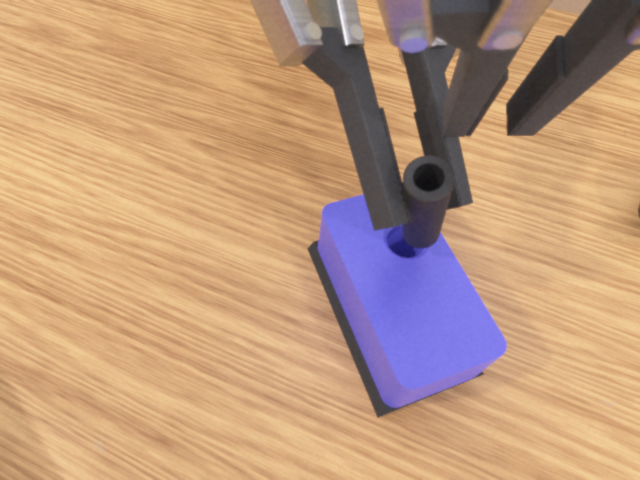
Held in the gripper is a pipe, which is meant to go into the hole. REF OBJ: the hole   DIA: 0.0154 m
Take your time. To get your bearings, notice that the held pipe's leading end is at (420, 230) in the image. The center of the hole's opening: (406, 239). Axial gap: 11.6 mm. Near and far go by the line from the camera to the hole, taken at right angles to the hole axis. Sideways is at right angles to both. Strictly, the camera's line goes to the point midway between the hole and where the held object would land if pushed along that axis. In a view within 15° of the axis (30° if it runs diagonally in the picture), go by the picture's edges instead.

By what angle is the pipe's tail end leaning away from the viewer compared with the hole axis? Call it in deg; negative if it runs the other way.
-20
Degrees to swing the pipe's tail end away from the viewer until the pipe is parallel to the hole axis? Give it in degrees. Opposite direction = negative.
20
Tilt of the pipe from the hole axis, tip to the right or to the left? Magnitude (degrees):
5° right
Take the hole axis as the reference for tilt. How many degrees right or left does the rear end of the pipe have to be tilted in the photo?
5° right.
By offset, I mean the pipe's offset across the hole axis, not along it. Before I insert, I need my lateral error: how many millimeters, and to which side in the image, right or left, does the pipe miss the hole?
4 mm, right
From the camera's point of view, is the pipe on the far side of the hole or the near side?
The near side
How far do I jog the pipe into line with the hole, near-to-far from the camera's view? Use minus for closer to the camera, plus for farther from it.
+2 mm
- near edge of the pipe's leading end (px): (414, 247)
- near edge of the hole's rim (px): (399, 253)
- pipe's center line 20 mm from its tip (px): (423, 212)
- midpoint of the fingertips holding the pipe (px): (425, 216)
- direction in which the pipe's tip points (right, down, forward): [0.17, 0.29, 0.94]
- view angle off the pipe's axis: 18°
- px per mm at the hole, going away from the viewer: 2.1
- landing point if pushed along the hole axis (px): (413, 246)
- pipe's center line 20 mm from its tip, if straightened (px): (436, 197)
